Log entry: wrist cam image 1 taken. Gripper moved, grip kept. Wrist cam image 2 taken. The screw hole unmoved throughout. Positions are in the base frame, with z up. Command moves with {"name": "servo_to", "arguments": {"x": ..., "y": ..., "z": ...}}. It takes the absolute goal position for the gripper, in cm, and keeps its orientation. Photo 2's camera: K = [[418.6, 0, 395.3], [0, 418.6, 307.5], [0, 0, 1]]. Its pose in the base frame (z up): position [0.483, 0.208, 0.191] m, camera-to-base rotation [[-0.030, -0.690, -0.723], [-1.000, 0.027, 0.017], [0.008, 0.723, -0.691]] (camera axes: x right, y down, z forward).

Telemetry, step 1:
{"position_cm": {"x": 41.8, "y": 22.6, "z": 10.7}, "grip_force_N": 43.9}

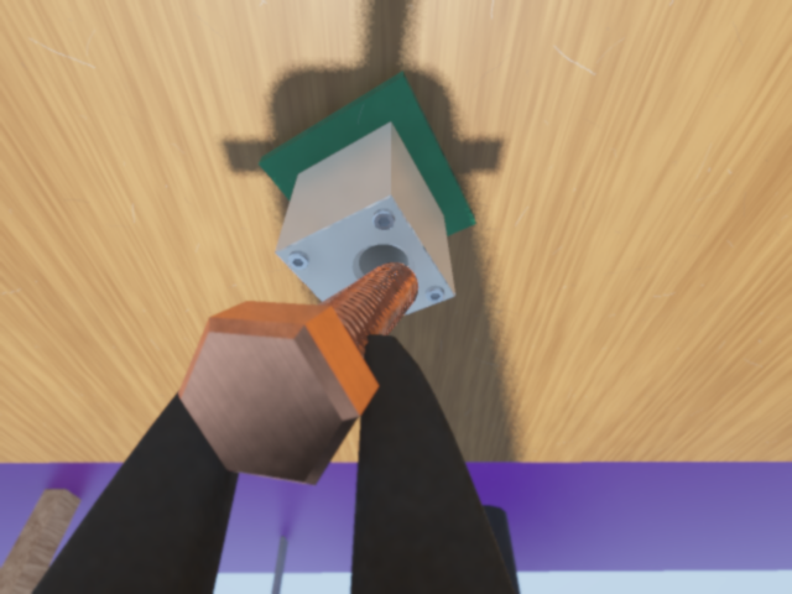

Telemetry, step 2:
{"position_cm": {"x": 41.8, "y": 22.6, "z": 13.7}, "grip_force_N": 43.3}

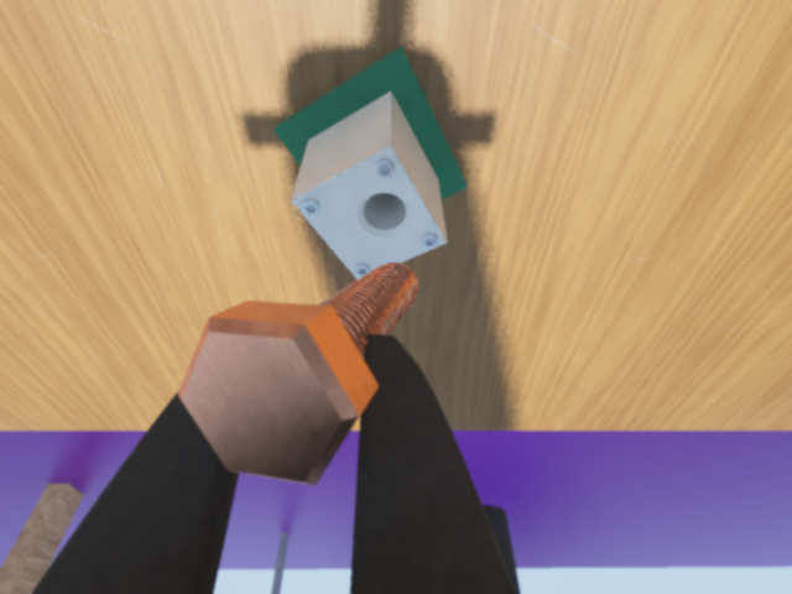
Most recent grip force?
43.3 N
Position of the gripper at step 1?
{"x": 41.8, "y": 22.6, "z": 10.7}
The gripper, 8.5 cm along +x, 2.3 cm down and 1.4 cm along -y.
{"name": "servo_to", "arguments": {"x": 50.3, "y": 21.2, "z": 11.4}}
